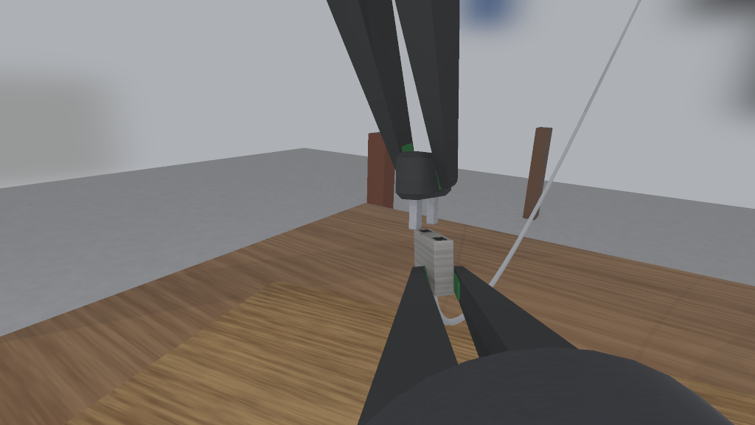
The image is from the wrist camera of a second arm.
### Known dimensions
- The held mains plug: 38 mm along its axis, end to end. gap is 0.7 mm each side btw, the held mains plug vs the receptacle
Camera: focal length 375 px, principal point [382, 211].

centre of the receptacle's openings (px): [432, 234]
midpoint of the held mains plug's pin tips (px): [424, 226]
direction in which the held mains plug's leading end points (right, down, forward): [-0.02, 0.99, 0.11]
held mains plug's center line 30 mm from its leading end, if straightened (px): [423, 168]

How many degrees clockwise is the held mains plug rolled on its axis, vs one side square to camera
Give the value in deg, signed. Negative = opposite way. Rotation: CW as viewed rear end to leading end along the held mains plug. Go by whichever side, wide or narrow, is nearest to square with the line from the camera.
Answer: 23

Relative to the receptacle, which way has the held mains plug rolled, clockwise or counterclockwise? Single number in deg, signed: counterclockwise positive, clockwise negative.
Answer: -41

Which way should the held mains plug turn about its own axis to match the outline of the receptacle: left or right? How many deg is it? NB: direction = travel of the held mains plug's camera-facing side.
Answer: right, 41°

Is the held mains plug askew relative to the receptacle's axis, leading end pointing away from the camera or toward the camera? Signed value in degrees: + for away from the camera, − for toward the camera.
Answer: -1

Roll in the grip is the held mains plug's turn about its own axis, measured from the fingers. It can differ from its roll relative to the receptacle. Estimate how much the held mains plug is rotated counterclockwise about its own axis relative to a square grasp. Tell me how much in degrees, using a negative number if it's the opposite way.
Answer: 14

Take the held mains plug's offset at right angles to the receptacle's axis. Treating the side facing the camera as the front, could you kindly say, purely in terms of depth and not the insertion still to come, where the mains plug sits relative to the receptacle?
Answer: Behind it

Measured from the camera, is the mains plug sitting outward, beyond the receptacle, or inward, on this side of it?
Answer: Outward
